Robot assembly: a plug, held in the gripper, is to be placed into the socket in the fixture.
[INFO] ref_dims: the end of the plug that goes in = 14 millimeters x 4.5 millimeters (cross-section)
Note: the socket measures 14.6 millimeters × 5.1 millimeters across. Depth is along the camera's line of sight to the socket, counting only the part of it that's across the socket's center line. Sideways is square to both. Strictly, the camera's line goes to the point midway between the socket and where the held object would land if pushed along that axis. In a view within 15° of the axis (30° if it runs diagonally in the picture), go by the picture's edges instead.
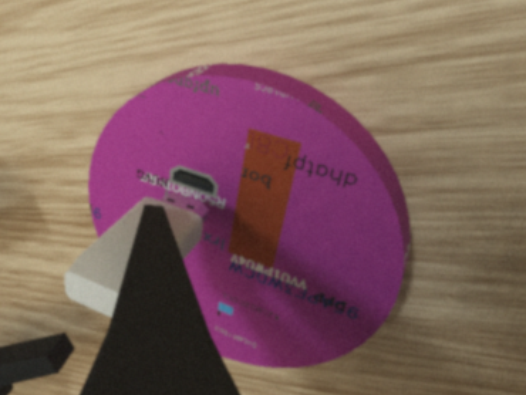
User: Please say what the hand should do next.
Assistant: Move the plug 3.4 mm left and 6.4 mm to the far side. Then guide it straight in.

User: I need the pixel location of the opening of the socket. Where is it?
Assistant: (193, 180)

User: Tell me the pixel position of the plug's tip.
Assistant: (186, 203)

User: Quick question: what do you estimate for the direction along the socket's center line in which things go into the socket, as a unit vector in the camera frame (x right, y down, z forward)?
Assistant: [0.48, -0.46, 0.74]

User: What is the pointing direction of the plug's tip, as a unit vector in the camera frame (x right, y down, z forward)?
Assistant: [0.49, -0.46, 0.74]

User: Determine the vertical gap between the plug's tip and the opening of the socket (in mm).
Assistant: 17.9 mm

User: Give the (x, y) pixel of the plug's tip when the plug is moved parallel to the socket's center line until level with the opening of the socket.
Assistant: (212, 176)
